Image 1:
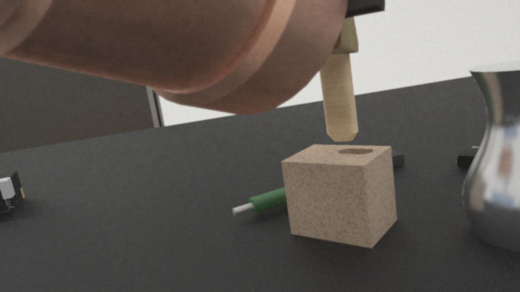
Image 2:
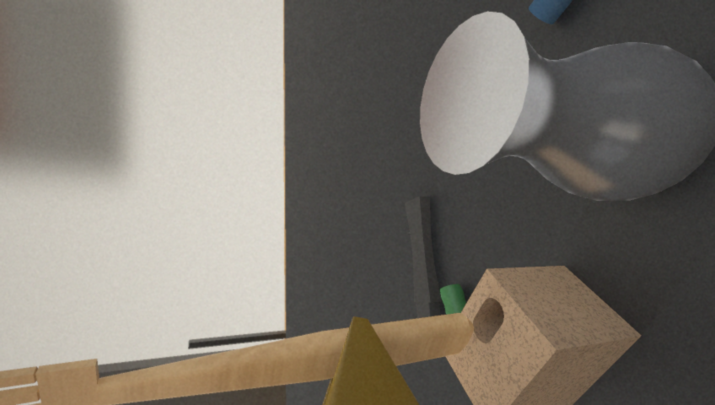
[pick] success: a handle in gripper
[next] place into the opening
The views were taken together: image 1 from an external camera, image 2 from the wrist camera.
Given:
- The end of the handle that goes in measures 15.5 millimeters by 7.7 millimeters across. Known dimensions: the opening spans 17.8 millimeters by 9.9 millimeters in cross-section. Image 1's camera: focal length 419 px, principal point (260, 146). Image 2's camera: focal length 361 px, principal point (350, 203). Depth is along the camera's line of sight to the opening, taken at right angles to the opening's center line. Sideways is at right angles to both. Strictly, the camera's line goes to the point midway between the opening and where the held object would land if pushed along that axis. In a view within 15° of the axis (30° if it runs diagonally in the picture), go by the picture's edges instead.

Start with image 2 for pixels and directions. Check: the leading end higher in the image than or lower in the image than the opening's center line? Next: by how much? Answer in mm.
Lower, 2.8 mm

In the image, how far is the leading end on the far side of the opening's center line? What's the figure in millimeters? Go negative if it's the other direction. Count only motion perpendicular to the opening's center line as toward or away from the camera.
5.5

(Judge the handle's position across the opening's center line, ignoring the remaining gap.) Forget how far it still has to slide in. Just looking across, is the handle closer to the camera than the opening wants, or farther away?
farther away

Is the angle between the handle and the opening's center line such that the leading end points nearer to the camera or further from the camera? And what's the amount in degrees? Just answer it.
Further, 1 degree

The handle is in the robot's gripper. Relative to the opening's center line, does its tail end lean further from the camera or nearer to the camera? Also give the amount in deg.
Nearer, 1 degree

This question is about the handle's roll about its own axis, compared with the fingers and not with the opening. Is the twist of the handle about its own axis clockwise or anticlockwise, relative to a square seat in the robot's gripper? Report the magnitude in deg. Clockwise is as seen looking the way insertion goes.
Anticlockwise, 8 degrees

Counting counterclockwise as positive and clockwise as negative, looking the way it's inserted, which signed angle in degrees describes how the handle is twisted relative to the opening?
8°
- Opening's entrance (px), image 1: (355, 151)
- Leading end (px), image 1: (343, 140)
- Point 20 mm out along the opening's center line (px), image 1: (351, 111)
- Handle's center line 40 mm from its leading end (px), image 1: (333, 59)
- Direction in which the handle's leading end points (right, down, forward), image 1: [0.16, 0.96, 0.25]
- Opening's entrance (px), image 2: (487, 320)
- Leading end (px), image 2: (466, 331)
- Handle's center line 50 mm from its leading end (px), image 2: (334, 353)
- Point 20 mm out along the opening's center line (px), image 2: (439, 326)
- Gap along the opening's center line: 5.4 mm
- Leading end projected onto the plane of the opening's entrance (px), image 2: (478, 330)
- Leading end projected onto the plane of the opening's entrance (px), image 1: (344, 150)

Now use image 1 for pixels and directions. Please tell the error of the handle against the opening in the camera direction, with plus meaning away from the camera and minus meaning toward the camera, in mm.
+3.4 mm

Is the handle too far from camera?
Yes

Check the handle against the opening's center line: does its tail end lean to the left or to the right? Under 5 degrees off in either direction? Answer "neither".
neither

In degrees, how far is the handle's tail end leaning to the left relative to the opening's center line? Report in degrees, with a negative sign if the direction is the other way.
1
